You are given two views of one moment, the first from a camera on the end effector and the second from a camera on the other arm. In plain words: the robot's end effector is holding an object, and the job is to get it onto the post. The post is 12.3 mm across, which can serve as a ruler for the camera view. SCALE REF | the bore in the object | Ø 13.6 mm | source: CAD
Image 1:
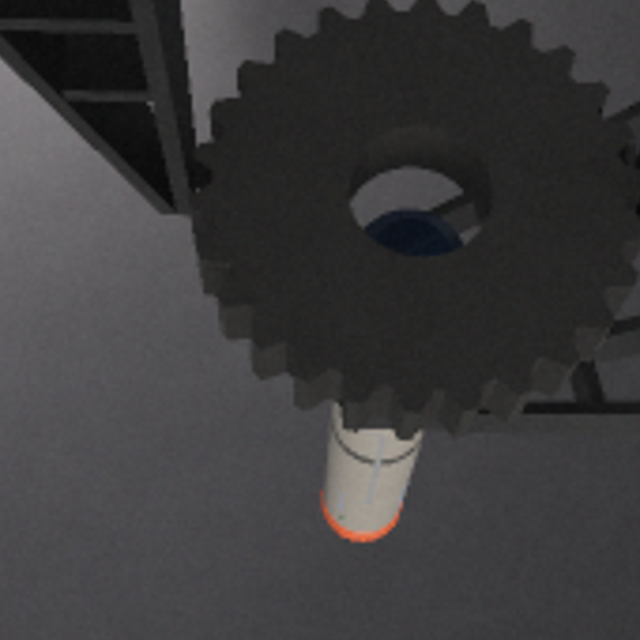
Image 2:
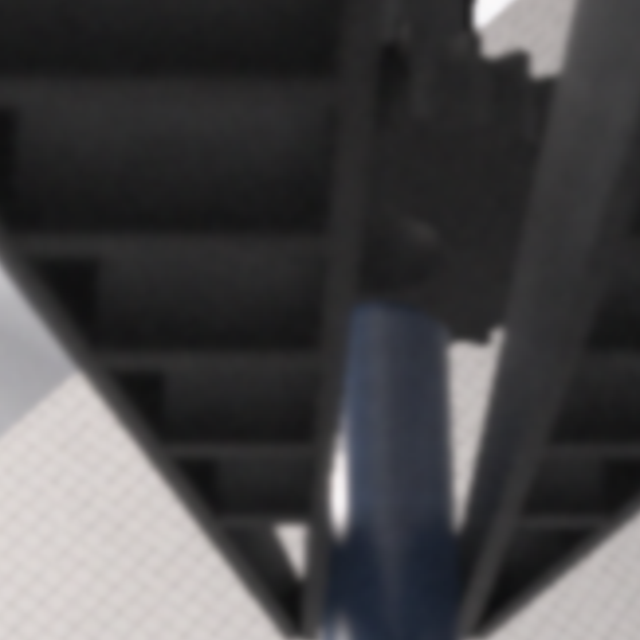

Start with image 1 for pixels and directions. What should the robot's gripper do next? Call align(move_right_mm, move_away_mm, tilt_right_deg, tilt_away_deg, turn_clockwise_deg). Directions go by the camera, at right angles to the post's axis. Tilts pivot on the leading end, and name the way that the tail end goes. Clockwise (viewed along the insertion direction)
align(0.4, 0.5, 0, 0, 0)
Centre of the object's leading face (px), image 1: (412, 229)
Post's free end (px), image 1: (411, 254)
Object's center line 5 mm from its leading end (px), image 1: (416, 209)
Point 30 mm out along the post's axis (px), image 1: (438, 123)
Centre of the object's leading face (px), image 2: (378, 257)
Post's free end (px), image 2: (383, 324)
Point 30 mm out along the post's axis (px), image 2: (376, 61)
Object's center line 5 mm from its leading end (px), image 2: (377, 212)
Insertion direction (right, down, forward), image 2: [0.00, 0.95, -0.32]
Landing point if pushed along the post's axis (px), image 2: (380, 328)
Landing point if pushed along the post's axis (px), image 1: (406, 258)
